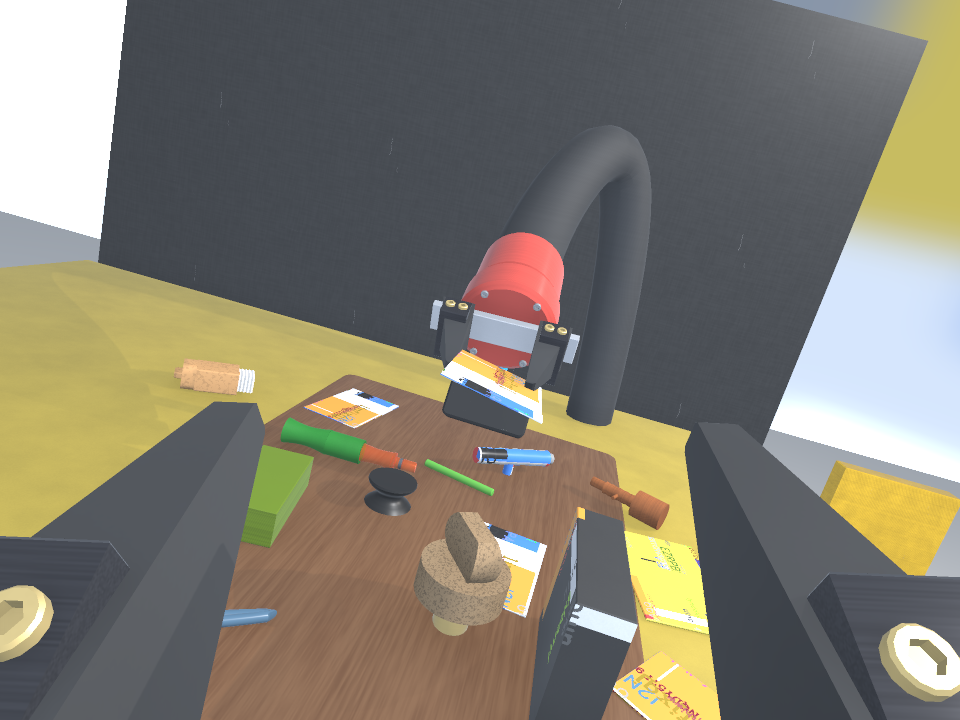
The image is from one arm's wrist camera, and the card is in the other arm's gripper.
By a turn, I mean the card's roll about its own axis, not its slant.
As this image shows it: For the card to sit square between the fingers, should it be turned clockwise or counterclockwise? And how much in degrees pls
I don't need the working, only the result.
12 deg counterclockwise
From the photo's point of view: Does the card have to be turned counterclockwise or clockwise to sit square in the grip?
counterclockwise
